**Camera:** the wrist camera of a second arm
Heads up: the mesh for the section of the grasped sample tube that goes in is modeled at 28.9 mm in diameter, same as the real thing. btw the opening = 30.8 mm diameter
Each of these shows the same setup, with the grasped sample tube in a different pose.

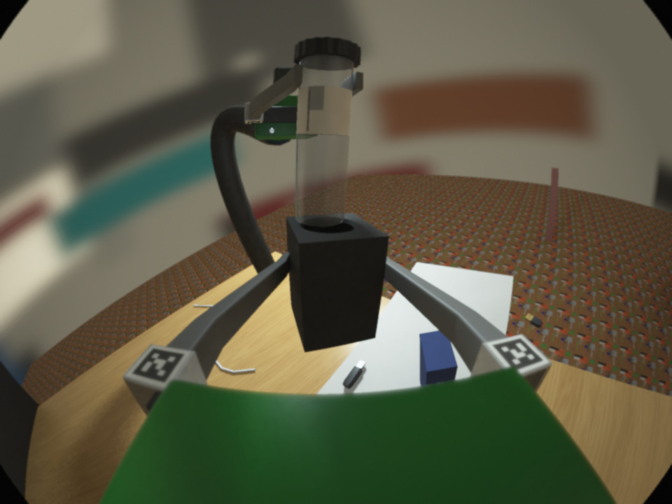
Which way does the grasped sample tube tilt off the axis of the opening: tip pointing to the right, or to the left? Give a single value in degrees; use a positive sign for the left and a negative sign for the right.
1
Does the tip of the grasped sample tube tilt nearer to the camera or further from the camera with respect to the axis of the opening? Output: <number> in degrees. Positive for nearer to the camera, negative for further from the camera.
-4
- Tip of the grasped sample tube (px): x=319, y=219
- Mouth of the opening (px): x=329, y=224

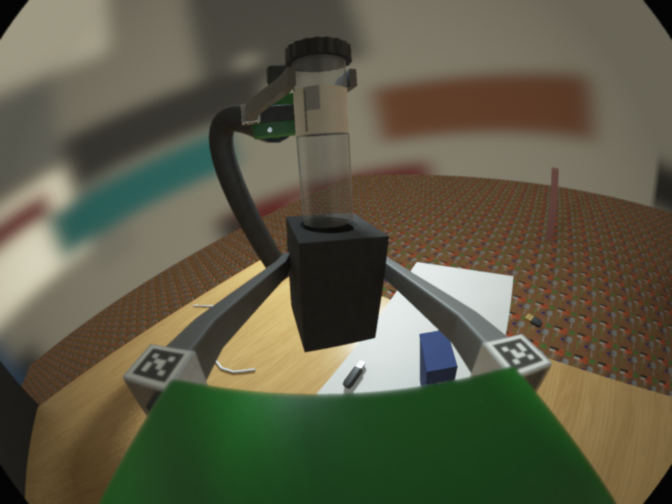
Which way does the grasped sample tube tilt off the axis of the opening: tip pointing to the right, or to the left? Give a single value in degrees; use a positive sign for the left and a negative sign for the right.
-5
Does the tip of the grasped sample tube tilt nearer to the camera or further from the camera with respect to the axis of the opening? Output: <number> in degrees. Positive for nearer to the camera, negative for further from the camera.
-2
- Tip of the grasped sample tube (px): x=328, y=221
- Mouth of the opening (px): x=329, y=224

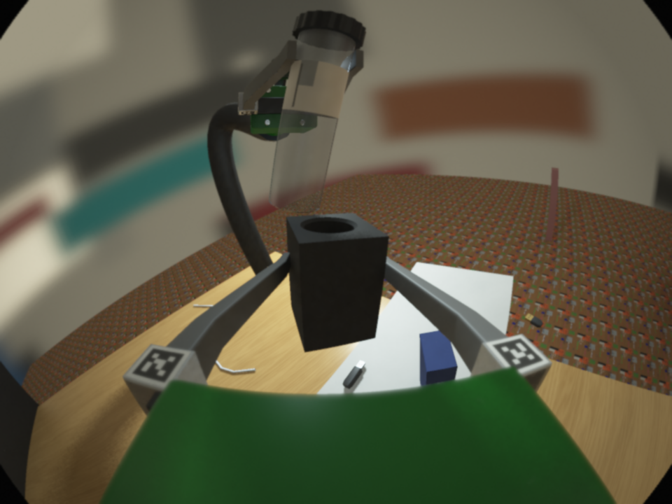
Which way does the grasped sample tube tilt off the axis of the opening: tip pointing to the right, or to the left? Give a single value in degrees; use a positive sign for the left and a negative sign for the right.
10
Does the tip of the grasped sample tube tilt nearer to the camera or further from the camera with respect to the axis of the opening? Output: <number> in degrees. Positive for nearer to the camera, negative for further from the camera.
-7
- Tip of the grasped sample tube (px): x=294, y=204
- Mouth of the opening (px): x=329, y=224

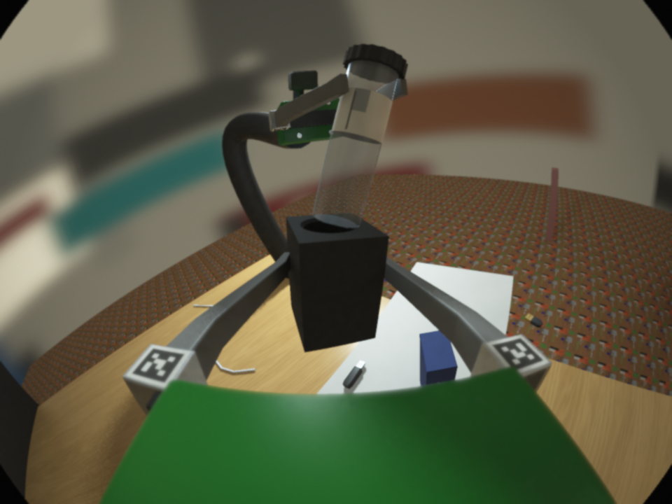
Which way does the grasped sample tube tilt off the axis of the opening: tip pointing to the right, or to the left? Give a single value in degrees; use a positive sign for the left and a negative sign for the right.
12
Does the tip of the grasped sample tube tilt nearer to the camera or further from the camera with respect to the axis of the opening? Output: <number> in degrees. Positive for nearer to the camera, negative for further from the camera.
1
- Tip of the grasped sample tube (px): x=336, y=220
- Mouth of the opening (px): x=329, y=224

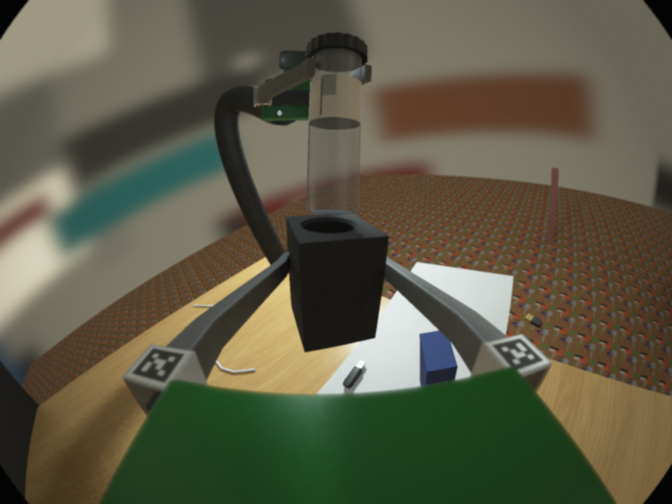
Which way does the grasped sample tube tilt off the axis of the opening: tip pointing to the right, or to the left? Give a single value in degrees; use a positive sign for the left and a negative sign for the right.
0
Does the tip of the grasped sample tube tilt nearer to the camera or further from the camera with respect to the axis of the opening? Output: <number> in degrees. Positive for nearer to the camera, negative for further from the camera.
7
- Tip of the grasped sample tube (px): x=332, y=211
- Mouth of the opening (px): x=329, y=224
